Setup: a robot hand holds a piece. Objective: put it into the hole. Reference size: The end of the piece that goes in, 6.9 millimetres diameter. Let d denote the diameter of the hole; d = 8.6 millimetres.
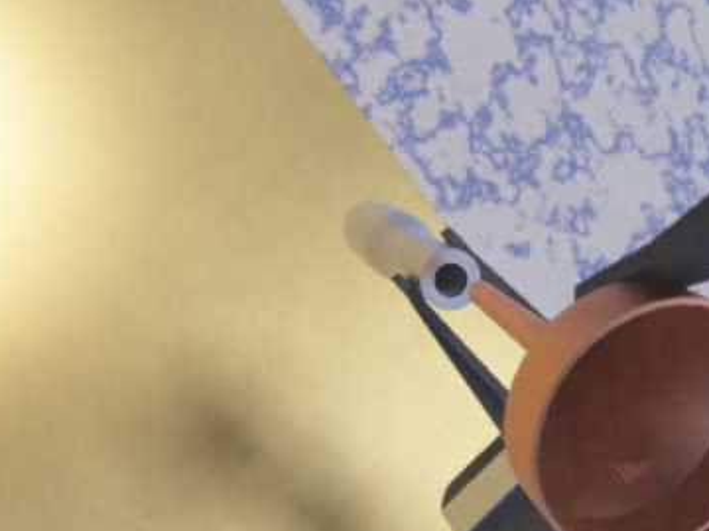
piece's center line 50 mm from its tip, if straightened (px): [574, 351]
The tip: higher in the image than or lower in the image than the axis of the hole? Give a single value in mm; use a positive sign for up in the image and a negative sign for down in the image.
0.5
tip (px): [479, 292]
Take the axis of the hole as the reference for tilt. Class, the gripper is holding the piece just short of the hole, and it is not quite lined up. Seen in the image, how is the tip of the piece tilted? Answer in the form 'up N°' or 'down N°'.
up 3°
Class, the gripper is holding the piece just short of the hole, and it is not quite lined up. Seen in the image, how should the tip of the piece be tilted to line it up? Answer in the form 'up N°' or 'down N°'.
down 3°
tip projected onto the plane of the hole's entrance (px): [456, 277]
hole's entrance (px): [451, 280]
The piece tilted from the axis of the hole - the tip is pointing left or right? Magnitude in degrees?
right, 1°
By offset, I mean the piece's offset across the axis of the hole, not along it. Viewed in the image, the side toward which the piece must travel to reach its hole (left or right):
Left
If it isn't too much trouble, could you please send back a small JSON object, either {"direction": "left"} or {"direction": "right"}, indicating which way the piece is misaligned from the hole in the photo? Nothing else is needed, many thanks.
{"direction": "right"}
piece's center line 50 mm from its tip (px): [571, 364]
